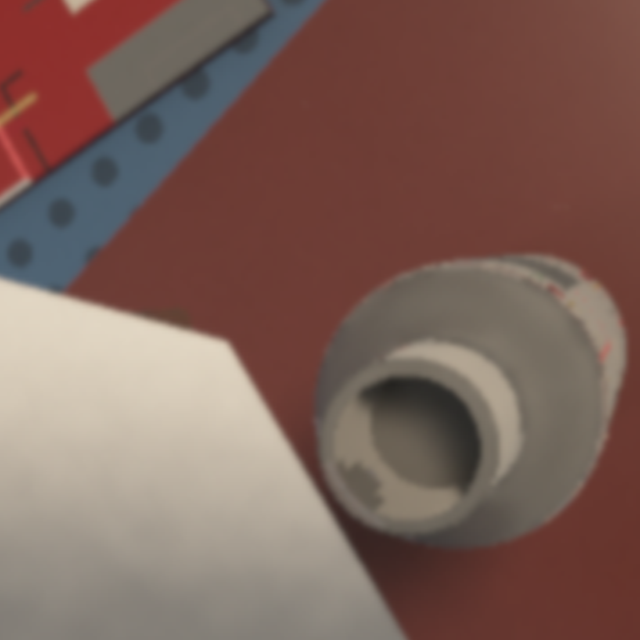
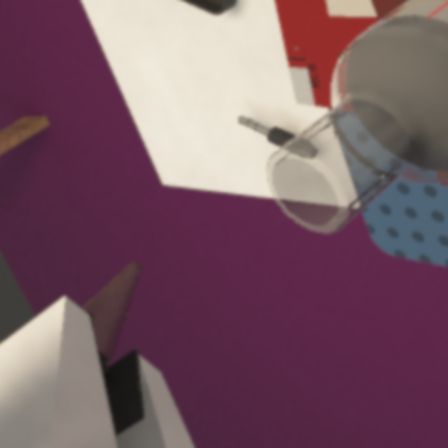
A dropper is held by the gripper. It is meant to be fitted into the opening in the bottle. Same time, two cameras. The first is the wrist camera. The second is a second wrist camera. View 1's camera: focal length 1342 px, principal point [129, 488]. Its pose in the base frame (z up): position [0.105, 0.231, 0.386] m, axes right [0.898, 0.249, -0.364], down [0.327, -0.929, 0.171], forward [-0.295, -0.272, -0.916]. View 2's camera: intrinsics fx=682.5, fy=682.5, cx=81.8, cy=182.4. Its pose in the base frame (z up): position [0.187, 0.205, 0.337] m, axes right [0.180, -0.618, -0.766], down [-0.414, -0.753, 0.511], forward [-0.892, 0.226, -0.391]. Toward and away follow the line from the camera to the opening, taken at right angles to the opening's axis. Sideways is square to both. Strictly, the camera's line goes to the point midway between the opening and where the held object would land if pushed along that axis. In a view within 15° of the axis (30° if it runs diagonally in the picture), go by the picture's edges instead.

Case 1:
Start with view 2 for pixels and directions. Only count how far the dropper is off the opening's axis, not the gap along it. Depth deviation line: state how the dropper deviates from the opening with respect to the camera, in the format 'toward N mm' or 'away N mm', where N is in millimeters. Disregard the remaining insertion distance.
away 17 mm
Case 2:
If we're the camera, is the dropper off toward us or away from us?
away from us
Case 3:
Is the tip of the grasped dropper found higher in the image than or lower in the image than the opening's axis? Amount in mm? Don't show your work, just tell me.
8 mm higher
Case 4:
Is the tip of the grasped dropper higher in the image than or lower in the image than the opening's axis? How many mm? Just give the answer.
8 mm higher
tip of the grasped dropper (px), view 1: [179, 321]
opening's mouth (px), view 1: [406, 448]
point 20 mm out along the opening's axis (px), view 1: [361, 485]
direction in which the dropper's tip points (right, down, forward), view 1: [0.56, -0.40, 0.72]
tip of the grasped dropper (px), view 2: [137, 265]
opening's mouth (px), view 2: [304, 192]
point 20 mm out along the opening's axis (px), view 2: [222, 258]
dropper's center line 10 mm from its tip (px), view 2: [106, 312]
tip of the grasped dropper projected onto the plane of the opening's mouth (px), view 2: [233, 192]
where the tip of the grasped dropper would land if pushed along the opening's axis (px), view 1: [268, 305]
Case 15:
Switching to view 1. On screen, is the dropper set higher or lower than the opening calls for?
higher
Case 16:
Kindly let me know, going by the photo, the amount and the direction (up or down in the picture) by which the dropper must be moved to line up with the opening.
Down, 13 mm
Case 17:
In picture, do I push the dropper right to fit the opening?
Yes
